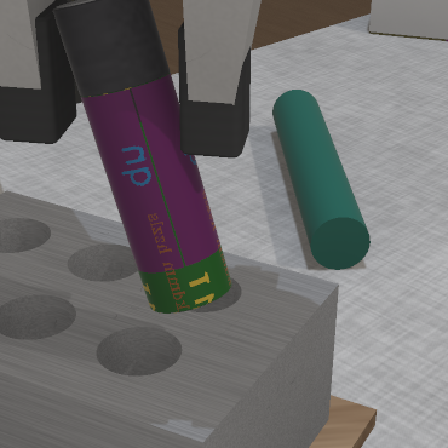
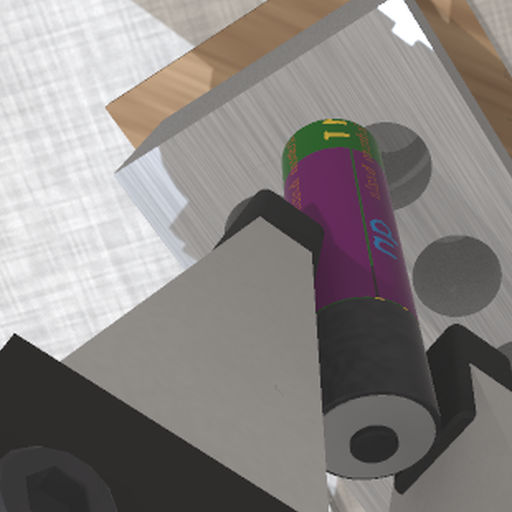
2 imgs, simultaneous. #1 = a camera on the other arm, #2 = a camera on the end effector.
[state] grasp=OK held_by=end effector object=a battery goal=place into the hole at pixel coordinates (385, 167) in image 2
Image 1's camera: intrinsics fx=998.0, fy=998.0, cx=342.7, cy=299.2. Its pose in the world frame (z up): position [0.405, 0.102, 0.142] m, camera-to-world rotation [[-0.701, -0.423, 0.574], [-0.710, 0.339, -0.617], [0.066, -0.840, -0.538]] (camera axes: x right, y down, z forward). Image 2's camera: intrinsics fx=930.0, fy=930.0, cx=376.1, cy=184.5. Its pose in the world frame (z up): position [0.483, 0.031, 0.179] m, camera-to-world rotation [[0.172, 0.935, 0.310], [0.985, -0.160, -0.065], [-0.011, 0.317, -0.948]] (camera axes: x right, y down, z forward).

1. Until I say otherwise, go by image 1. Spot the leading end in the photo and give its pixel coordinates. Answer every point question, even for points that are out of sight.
(191, 296)

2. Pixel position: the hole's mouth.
(139, 350)

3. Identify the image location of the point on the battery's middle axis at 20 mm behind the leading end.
(156, 184)

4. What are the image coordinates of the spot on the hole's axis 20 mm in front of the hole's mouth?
(134, 251)

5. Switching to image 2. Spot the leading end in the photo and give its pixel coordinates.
(331, 158)

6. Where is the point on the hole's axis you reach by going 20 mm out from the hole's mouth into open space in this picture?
(385, 210)

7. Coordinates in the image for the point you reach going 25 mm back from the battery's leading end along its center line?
(348, 274)

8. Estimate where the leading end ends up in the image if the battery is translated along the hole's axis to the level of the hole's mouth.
(335, 137)

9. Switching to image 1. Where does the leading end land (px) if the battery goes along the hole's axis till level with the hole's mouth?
(192, 351)

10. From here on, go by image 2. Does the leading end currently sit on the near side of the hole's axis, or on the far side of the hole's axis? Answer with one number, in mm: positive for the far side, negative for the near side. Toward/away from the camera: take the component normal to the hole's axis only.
-4.0

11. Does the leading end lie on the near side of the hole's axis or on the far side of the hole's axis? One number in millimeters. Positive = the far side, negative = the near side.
-4.0

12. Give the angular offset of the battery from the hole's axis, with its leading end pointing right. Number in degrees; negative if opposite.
-10

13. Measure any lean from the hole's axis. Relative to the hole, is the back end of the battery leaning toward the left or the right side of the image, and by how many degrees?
Toward the right side, 10 degrees

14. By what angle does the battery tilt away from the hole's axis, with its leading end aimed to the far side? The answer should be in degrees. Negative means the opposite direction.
-17

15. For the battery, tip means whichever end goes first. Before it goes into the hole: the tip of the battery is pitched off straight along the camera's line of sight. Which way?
Toward the lens

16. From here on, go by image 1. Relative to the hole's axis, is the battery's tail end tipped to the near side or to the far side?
far side

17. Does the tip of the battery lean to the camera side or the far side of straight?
It leans to the camera side, by 13°.

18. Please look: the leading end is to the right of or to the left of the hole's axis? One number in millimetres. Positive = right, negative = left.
9.2

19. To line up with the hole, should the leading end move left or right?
left
